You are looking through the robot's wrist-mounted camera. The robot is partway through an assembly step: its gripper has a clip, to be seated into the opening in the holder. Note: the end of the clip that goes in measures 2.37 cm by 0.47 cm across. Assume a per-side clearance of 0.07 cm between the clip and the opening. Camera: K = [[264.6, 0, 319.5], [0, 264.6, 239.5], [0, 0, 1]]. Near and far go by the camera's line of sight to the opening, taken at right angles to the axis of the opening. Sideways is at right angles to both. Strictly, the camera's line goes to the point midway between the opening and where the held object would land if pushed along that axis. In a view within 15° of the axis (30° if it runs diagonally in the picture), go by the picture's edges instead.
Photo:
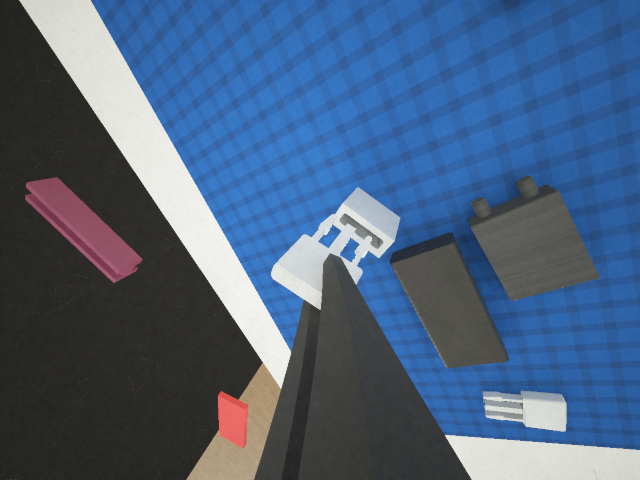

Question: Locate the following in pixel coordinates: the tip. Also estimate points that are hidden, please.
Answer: (350, 229)

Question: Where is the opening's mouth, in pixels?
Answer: (361, 231)

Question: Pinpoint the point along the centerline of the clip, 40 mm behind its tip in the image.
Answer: (311, 283)

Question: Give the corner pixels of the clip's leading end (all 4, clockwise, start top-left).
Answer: (332, 213), (372, 237), (367, 244), (328, 220)

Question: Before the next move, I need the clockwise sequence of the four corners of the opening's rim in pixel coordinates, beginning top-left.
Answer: (344, 212), (384, 241), (377, 249), (338, 221)

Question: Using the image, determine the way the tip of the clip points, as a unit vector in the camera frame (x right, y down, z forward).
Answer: [0.43, -0.51, 0.75]

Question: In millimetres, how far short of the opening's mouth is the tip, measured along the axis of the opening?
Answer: 12.9 mm

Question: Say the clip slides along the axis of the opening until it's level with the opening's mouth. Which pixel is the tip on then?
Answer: (356, 219)

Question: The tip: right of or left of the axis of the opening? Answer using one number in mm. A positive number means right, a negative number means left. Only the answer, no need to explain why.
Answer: -5.1

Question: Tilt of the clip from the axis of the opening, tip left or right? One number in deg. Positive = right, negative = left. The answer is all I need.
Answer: 2

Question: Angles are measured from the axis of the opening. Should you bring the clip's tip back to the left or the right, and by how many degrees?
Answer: The left, 2°

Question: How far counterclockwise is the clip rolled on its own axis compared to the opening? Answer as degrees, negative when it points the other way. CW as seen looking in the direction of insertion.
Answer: 6

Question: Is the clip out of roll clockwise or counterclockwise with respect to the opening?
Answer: Counterclockwise

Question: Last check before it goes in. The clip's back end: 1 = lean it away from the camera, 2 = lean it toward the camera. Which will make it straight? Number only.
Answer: 2

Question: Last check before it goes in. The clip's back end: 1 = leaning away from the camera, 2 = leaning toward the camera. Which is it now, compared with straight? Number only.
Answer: 1

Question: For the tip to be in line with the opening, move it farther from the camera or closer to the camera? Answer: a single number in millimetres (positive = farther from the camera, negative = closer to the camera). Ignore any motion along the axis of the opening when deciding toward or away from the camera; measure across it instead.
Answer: 4.2

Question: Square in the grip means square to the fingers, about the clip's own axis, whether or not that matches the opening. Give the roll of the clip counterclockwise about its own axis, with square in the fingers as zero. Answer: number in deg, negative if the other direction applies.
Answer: 4
